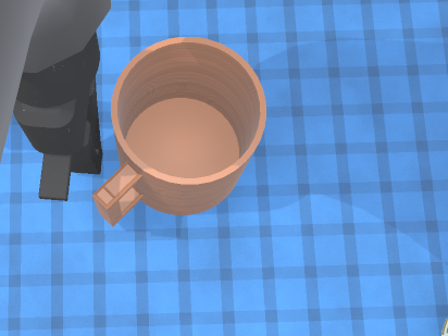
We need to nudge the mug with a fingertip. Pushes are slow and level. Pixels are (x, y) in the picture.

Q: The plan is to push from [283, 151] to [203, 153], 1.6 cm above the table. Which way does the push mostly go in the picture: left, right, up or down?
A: left

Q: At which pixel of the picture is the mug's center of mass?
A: [177, 143]

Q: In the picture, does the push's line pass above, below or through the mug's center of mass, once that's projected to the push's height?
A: Through it

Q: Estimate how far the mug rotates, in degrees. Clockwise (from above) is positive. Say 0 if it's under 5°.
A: 0
